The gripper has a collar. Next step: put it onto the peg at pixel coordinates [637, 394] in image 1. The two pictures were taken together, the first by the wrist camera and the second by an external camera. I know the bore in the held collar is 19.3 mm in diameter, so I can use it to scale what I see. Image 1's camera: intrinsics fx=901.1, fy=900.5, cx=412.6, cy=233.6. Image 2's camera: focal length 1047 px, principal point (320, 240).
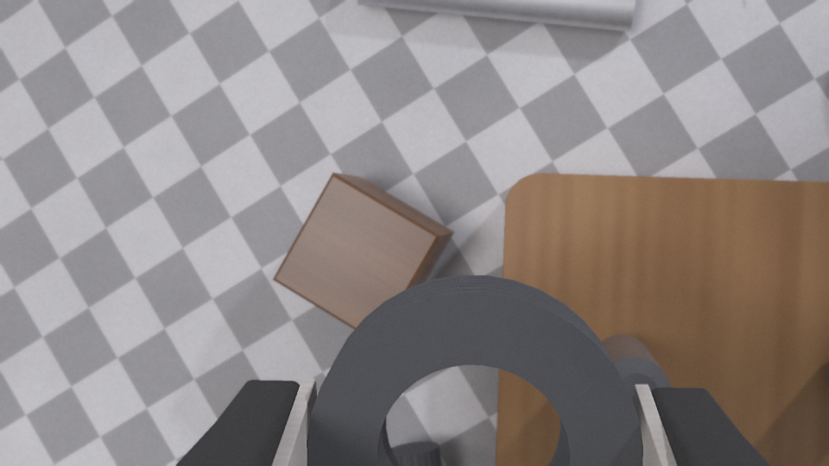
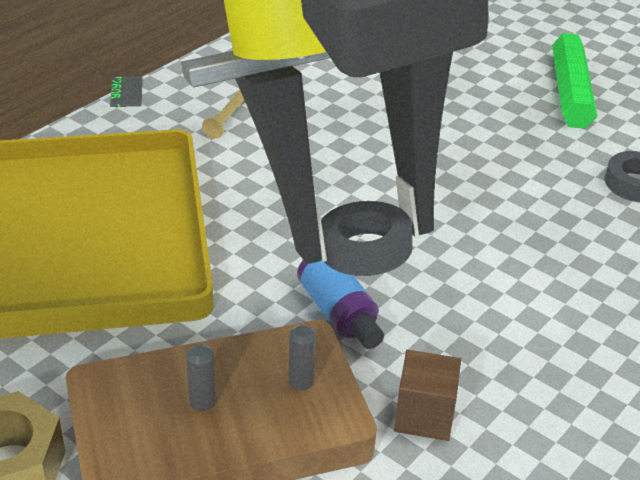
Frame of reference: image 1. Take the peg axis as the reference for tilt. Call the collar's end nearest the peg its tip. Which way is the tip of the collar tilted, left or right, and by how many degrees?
Left, 4.5 degrees
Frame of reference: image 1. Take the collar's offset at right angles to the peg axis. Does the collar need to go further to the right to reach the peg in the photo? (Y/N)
Y
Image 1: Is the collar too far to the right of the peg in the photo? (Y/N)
N
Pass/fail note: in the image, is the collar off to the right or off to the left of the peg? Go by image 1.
Off to the left
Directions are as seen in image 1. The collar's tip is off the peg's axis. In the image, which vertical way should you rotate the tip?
Down
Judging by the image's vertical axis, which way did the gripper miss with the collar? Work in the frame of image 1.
Up
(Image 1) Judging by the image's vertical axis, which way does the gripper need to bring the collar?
Down
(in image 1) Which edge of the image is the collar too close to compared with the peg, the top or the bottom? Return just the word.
top
